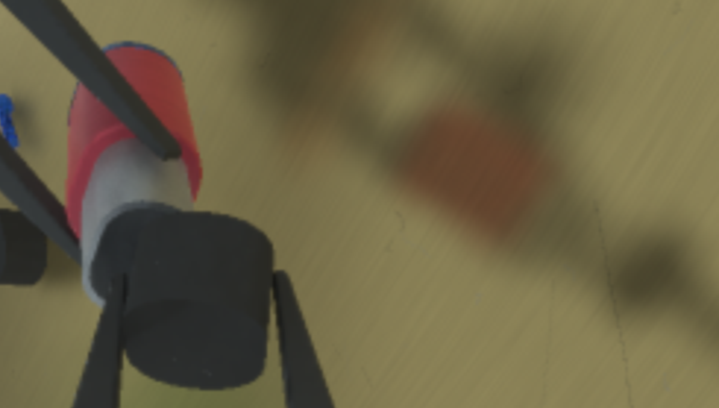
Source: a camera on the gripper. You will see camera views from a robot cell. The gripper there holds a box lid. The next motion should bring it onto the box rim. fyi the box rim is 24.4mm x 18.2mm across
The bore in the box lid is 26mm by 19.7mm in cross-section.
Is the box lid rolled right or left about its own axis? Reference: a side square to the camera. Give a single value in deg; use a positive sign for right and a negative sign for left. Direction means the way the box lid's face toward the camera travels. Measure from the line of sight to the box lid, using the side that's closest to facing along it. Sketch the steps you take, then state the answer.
Across its leading end, its midline runs from (139, 256) to (273, 266)
Square to the camera, that would run from (139, 253) to (273, 270)
So it's rolled about 5° left
Answer: -5
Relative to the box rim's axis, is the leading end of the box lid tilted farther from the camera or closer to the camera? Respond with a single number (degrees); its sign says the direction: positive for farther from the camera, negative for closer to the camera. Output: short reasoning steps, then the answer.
Leading end at (206, 262)
10 mm back along its center line: (199, 313)
If it were straight, that would be at (213, 297)
The difference has a component of 16.5 px farther from the camera
At about 4.97 px/mm, that's 16.5 / 4.97 = 3.3 mm
Its tail end leans asin(3.3 / 10) = 19° that way, so its leading end points closer to the camera
Answer: -19
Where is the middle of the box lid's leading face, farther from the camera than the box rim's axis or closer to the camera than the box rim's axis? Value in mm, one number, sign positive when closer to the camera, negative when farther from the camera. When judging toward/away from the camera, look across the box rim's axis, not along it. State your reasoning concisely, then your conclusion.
Leading end at (206, 262), box rim at (140, 260)
Gap along the axis ≈ 7.4 mm
Pushed straight on, it lands at (201, 238)
Its miss has a component of 13.8 px closer to the camera
Scale that way ≈ 4.78 px/mm
Offset = 13.8 / 4.78 = 2.9 mm
Answer: 2.9
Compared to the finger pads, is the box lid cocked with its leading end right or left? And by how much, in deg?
7° right
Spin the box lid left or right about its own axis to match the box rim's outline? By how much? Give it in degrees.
20° right
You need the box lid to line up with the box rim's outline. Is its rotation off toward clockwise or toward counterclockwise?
It's off toward counterclockwise.
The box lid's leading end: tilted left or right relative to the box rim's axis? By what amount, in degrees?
14° right
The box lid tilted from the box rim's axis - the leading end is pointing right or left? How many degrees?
14° right
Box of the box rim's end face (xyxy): [82, 200, 199, 316]
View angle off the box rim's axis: 34°
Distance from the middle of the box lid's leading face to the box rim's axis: 11.2 mm
